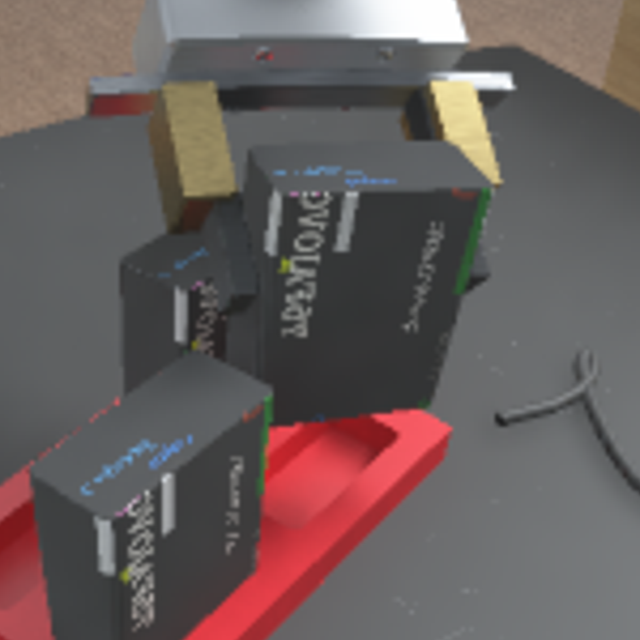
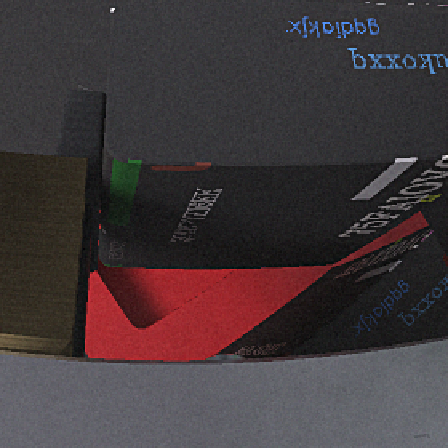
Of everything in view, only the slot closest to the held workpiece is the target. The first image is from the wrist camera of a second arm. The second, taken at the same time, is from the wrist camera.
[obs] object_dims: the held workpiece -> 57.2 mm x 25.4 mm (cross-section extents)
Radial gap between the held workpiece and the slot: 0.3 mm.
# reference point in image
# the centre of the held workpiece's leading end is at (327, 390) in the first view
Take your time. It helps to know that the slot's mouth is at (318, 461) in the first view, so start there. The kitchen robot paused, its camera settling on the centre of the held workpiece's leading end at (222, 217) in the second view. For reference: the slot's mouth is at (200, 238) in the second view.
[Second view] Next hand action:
Tilt the held workpiece's rear end 2 deg down in the image, pivoting on its leading end. Twist it 35 deg counterclockwise, as seen from its rear end. Then slide it straight in.

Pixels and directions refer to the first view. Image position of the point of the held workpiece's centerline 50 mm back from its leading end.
(357, 245)

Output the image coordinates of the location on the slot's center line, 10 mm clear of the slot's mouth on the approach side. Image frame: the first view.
(321, 436)

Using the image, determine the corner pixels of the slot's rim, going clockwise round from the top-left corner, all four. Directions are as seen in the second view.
(85, 254), (254, 149), (307, 218), (138, 333)

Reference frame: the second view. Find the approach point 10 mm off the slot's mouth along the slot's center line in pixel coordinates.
(208, 231)

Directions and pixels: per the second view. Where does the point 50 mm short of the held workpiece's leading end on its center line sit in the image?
(277, 141)

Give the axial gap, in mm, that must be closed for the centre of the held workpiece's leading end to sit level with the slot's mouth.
28 mm

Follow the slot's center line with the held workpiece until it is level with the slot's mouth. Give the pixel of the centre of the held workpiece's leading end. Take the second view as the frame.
(200, 238)

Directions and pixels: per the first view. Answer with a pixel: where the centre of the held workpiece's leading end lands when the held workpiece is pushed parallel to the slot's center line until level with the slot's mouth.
(318, 461)
